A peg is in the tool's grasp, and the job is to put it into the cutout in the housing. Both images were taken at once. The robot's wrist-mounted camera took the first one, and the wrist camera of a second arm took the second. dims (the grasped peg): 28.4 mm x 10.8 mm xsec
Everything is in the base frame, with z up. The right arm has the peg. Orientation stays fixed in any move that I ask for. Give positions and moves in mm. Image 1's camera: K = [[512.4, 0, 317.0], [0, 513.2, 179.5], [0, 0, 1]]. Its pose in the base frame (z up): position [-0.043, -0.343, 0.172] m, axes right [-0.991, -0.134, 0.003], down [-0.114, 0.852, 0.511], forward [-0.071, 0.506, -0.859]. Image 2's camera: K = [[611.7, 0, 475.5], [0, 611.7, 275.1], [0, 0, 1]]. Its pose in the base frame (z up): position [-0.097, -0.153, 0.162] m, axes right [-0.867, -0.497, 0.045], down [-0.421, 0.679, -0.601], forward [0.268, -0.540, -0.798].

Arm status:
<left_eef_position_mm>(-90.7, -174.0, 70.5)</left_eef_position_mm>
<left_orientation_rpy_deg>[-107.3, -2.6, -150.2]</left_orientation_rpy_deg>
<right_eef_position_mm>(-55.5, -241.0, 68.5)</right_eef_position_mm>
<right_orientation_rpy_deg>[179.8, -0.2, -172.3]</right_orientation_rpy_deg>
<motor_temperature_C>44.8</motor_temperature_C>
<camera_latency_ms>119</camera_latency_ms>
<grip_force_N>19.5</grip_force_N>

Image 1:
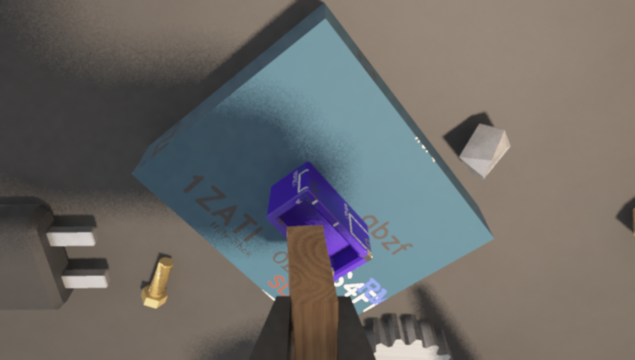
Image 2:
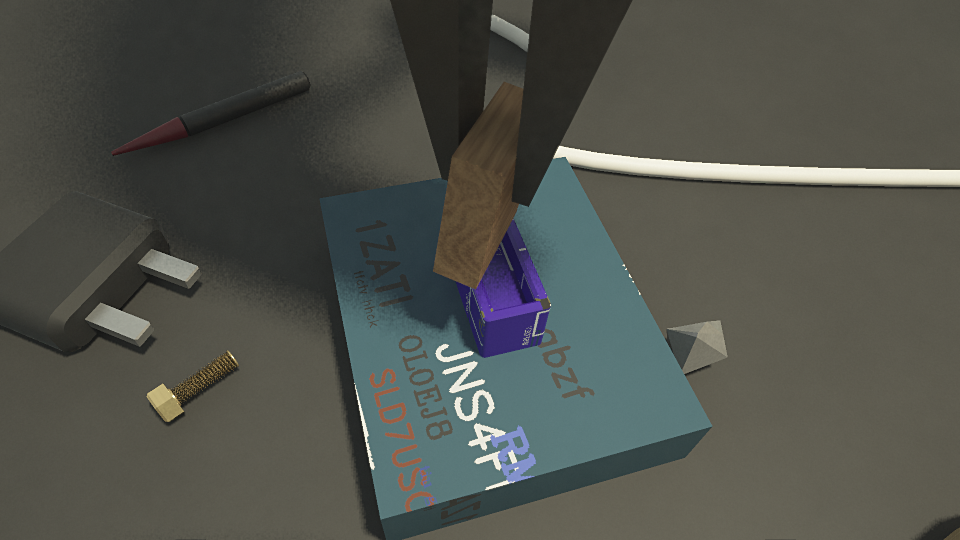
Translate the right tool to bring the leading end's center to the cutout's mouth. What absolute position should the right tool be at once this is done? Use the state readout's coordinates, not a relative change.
(-59.8, -244.9, 59.7)
